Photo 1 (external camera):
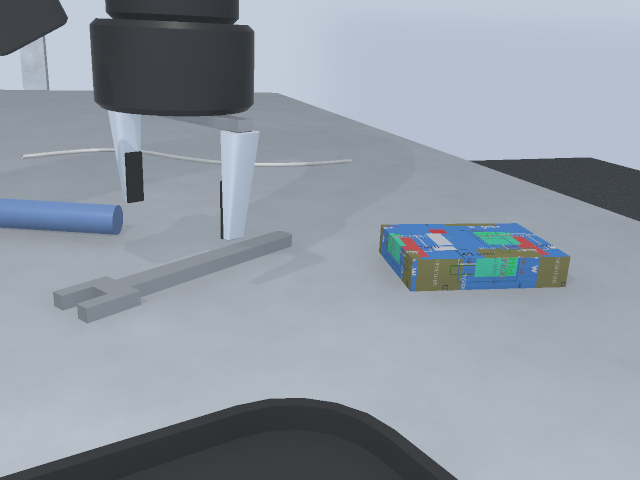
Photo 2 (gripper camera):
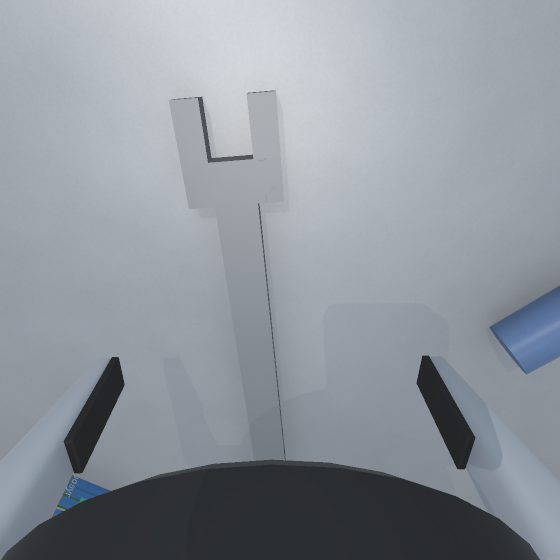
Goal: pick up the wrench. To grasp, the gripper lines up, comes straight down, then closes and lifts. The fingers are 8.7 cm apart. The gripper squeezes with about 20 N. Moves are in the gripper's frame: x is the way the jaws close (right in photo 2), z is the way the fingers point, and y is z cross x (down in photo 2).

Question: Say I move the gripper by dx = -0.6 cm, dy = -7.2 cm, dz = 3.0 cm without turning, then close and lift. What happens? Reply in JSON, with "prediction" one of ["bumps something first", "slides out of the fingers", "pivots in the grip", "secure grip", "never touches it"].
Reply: {"prediction": "secure grip"}

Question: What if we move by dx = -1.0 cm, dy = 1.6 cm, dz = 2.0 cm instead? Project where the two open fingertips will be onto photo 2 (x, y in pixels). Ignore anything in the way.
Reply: (122, 367) and (366, 366)

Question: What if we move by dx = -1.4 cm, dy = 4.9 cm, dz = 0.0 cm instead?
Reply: (106, 482) and (356, 479)

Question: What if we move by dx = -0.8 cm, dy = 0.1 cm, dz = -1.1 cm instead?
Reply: (80, 400) and (403, 398)

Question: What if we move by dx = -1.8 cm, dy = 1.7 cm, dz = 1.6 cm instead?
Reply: (92, 378) and (343, 377)
